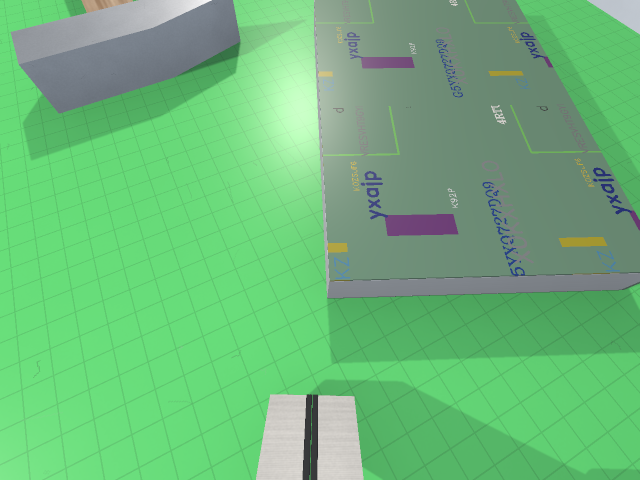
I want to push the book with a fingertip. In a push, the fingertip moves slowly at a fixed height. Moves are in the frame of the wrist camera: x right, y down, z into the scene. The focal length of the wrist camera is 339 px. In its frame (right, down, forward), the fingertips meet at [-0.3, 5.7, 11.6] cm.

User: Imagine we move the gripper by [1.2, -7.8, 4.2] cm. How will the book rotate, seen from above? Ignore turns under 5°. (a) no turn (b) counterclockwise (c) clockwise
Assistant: c
